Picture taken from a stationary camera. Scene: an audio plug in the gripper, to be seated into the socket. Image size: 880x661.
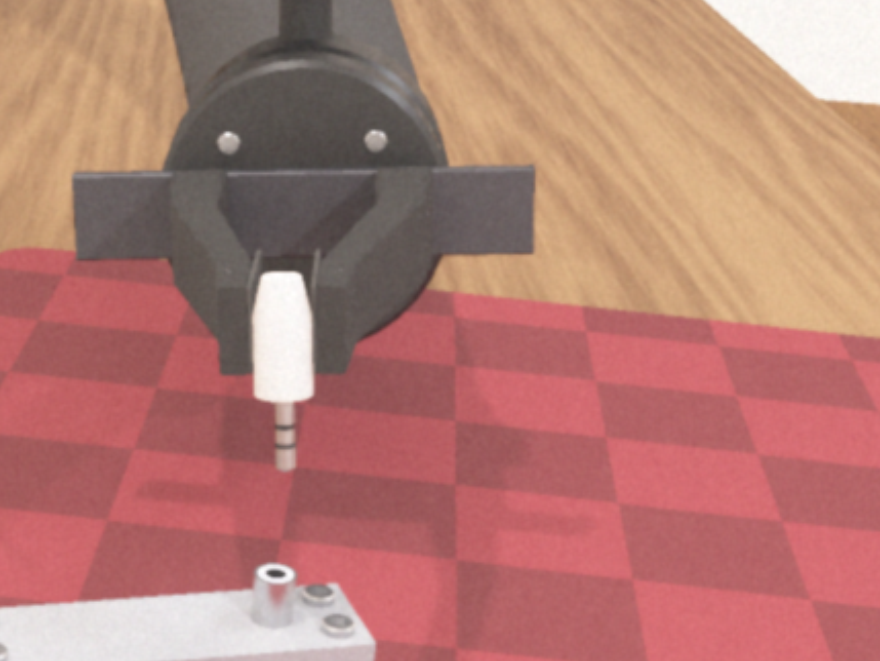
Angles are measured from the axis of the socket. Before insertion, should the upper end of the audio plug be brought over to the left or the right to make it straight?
right
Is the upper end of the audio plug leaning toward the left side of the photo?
Yes
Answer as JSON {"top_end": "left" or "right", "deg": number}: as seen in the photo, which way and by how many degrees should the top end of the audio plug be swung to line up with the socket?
{"top_end": "right", "deg": 6}
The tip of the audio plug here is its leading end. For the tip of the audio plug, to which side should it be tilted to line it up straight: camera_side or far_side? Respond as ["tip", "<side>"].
["tip", "far_side"]
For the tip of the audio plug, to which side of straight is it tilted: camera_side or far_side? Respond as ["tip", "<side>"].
["tip", "camera_side"]
